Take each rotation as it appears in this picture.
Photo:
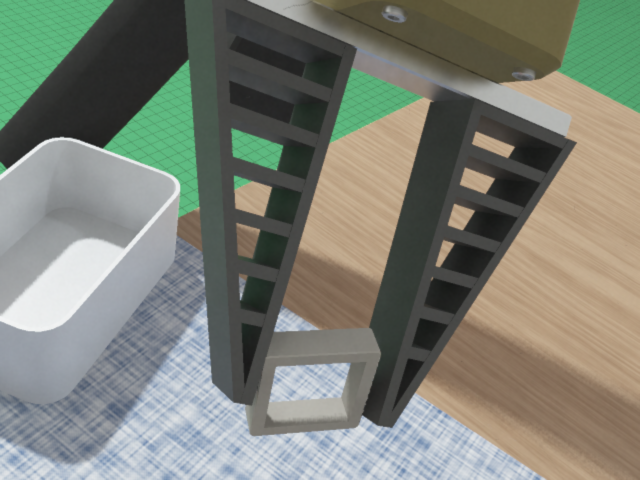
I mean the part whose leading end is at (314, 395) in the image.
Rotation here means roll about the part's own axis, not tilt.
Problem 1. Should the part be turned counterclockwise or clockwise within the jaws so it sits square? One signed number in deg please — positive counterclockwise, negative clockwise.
-18
